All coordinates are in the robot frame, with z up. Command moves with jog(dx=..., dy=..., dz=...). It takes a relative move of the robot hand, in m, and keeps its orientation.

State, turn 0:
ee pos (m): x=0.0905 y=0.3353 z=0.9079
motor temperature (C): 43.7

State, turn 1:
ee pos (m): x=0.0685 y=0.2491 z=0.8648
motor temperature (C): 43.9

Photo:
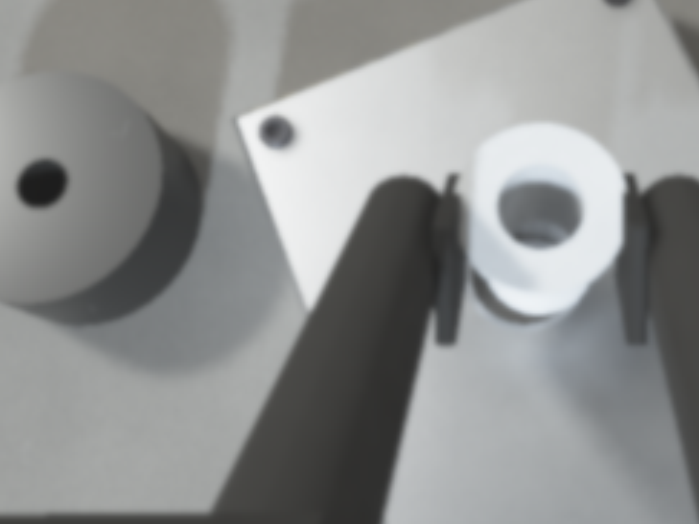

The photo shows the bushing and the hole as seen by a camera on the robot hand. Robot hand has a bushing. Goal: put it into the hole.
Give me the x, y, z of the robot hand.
x=0.0685 y=0.2491 z=0.8648
